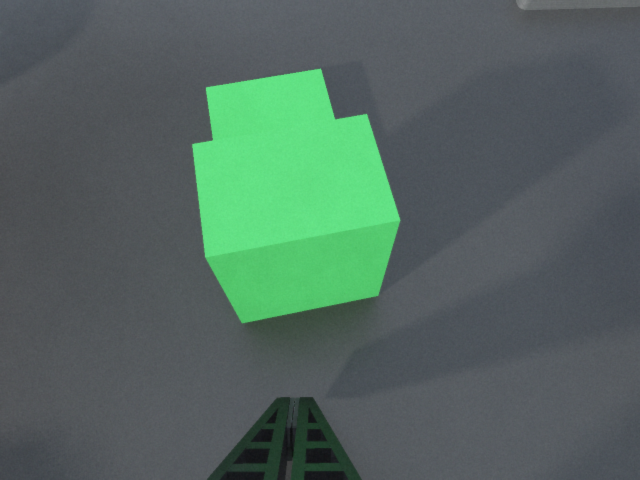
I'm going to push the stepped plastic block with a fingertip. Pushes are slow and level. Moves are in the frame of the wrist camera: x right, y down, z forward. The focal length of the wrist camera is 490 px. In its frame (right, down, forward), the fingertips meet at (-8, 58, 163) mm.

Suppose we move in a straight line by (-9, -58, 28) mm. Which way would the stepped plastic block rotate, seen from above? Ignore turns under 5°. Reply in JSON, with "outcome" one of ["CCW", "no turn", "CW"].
{"outcome": "CW"}

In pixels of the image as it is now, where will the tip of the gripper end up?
(275, 237)
